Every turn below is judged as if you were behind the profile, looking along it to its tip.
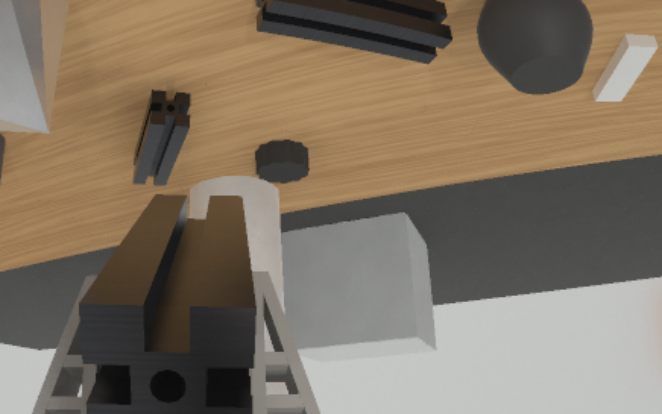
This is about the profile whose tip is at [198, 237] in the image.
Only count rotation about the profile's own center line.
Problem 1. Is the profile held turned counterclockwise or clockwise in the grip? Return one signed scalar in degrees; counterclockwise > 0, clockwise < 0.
-2.9
